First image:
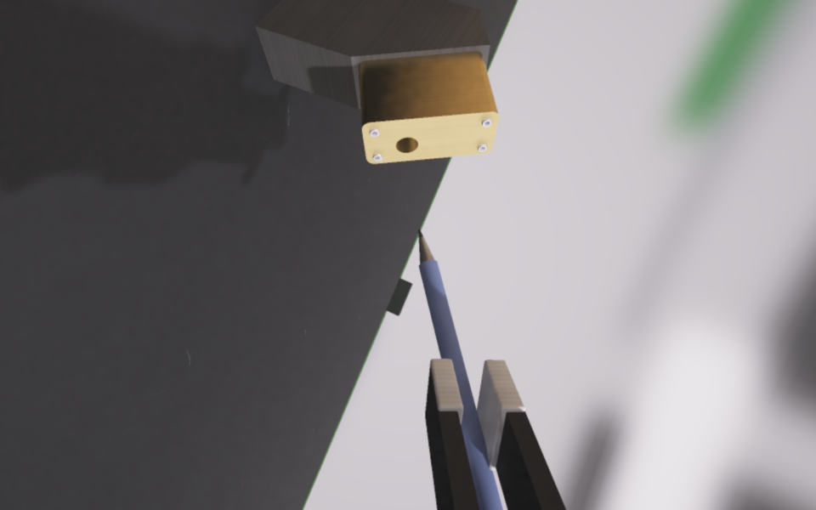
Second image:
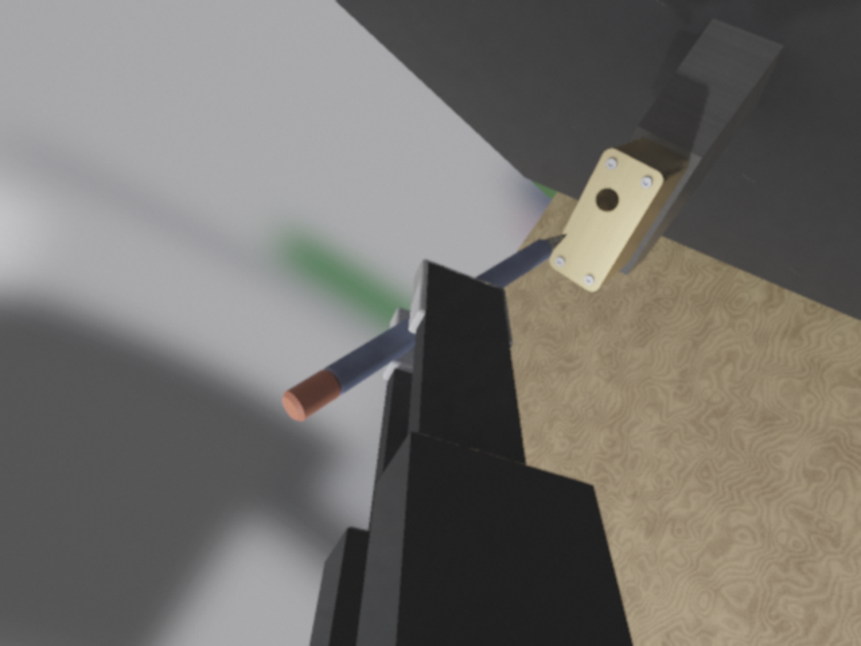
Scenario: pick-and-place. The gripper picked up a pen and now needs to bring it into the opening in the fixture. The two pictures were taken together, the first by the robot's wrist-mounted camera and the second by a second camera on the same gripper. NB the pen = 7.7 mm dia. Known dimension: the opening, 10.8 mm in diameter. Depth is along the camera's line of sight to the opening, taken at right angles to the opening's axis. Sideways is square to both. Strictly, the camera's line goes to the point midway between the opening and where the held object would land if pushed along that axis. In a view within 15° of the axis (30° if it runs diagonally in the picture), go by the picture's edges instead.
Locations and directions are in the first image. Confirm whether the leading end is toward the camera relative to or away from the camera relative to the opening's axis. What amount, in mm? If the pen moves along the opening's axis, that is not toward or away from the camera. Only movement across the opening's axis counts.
4.4 mm toward
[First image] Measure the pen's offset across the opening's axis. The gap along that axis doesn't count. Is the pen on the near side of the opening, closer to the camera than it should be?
Yes
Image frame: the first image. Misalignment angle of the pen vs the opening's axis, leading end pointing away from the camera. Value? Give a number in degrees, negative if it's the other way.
-3
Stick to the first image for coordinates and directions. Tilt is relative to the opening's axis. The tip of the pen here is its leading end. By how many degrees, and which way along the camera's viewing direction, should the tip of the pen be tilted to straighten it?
3° away from the camera
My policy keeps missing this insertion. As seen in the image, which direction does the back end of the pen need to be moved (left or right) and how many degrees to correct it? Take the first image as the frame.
Left, 6 degrees
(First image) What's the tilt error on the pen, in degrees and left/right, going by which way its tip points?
6° left
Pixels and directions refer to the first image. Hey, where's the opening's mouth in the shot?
[407, 145]
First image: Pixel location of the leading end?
[419, 229]
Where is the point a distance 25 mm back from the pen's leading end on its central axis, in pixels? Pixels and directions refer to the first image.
[433, 284]
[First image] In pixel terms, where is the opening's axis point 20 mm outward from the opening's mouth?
[411, 178]
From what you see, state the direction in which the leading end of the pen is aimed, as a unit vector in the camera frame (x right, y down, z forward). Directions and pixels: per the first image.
[-0.20, -0.87, 0.44]
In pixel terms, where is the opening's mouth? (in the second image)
[607, 200]
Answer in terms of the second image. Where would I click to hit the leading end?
[566, 234]
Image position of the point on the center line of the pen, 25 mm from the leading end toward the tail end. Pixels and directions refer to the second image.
[528, 258]
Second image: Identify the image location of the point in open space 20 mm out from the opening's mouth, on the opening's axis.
[589, 209]
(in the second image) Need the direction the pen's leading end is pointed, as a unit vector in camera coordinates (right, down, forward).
[0.67, -0.42, 0.61]
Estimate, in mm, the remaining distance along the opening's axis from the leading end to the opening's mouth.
50.4 mm
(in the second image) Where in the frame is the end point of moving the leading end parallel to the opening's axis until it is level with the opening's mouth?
[615, 205]
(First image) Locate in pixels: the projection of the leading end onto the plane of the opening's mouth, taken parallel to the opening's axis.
[407, 138]
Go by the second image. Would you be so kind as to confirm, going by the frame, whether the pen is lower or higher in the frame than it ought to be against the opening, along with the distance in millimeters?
Lower, 3.9 mm
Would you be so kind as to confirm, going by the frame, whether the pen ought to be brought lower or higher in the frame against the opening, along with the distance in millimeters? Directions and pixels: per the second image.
Higher, 3.9 mm
